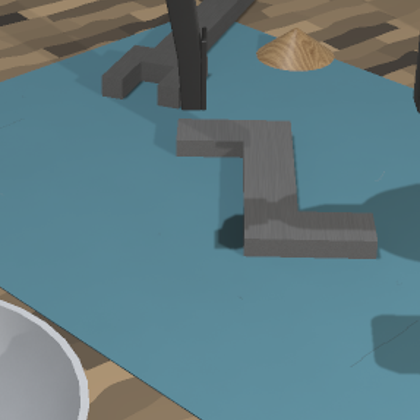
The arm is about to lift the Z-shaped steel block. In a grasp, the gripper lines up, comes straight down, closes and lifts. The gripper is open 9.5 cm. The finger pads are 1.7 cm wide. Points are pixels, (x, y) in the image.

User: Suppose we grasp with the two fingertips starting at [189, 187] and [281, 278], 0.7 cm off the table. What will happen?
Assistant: It slips out as the fingers close.
